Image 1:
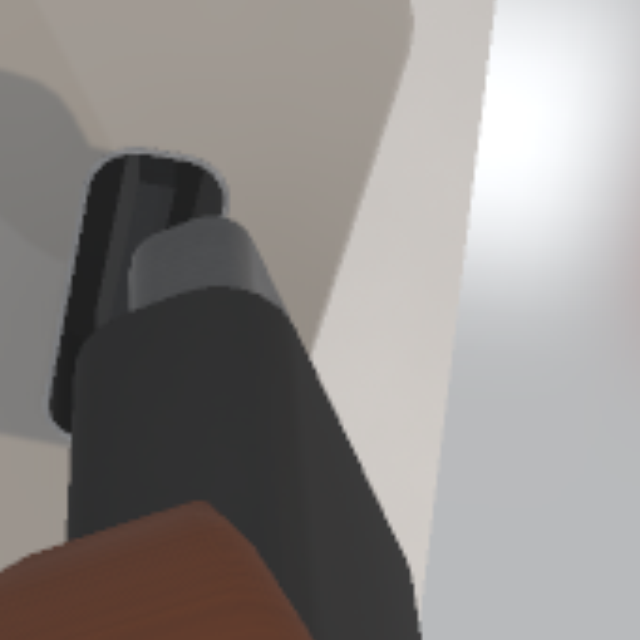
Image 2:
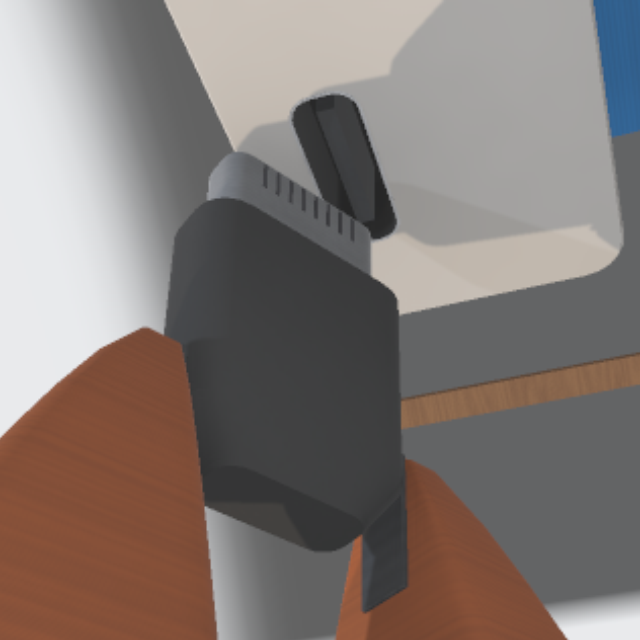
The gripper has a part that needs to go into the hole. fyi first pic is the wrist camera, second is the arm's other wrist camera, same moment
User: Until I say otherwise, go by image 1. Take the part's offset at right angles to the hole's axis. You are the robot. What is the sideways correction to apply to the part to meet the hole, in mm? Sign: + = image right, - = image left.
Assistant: -6.5 mm
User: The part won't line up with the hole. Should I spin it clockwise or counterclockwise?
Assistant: Spin it 35° clockwise.
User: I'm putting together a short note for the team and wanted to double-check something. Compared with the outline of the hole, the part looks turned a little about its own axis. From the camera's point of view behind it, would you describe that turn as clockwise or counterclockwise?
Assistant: Counterclockwise
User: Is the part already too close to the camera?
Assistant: No
